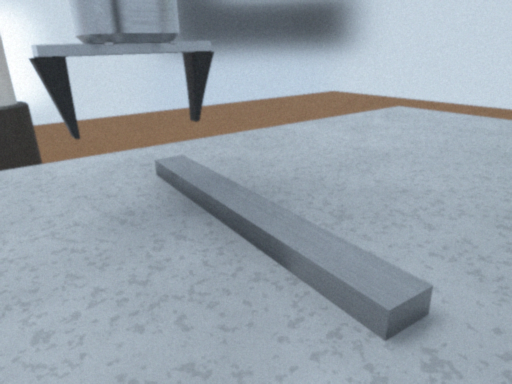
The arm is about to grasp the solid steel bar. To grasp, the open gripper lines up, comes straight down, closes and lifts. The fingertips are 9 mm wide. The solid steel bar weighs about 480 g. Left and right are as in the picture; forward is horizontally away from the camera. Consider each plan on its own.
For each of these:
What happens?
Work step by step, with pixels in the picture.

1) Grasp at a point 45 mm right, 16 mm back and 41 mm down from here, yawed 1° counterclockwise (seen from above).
Open fingertips: [163, 216] and [263, 187]
Their height above the table: 5 mm
Way in: clear.
The fingers overlap it by 7 mm from their tips.
Width at the pads: 23 mm
Once gripped, the pads press on it head-on.
Weight: about 480 g
Center of mass: [241, 209], 21 mm horizontally from the middle of where it's gripped
The pads can hold that.
Answer: It's held firmly, and lifts cleanly.

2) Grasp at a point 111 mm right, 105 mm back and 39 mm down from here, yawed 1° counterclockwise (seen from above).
Open fingertips: [302, 321] and [421, 251]
Their height above the table: 7 mm
Way in: clear.
The fingers overlap it by 5 mm from their tips.
Width at the pads: 23 mm
Once gripped, the pads press on it head-on.
Weight: about 480 g
Center of mass: [241, 209], 90 mm horizontally from the middle of where it's gripped
That's more twist than the pads can resist.
Answer: It swings in the fingers, since they grip too far from its center of mass.

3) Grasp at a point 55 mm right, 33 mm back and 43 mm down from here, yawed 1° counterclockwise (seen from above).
Open fingertips: [175, 233] and [280, 198]
Their height above the table: 4 mm
Way in: clear.
The fingers overlap it by 8 mm from their tips.
Width at the pads: 22 mm
Once gripped, the pads press on it head-on.
Weight: about 480 g
Center of mass: [241, 209], 1 mm horizontally from the middle of where it's gripped
The pads can hold that.
Answer: It's held firmly, and lifts cleanly.
